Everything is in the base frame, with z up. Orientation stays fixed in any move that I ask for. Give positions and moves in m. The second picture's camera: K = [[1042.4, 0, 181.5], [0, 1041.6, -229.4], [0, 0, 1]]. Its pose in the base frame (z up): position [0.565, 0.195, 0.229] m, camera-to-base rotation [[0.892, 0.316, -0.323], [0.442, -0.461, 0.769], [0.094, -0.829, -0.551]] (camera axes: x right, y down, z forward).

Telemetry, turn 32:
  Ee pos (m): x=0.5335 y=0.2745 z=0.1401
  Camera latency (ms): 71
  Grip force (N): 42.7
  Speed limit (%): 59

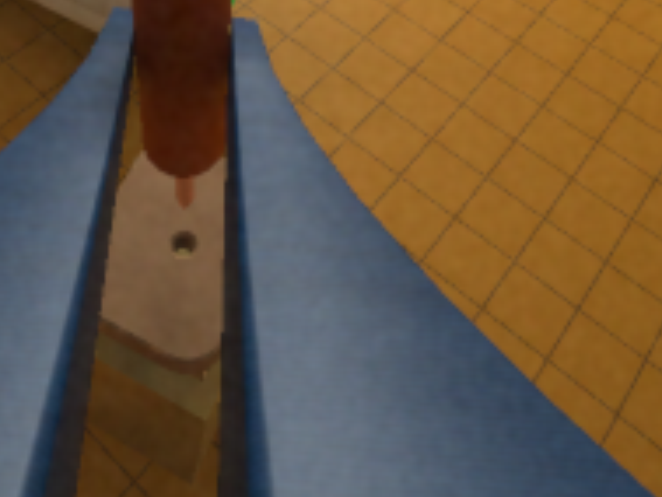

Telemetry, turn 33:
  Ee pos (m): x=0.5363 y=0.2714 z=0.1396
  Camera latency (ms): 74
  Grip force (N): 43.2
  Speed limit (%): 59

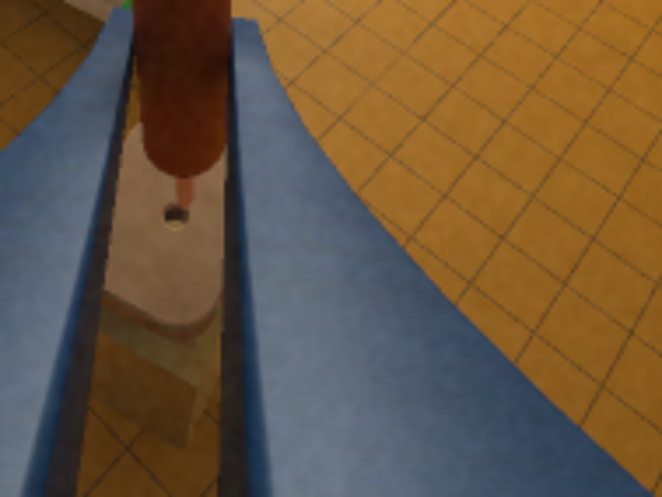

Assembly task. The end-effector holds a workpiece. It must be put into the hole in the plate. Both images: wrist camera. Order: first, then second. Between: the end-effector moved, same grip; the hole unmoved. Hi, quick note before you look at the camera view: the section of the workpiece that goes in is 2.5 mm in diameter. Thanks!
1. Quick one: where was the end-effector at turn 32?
x=0.5335 y=0.2745 z=0.1401

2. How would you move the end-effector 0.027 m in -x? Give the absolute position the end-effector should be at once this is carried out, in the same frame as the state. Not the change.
x=0.5093 y=0.2714 z=0.1396
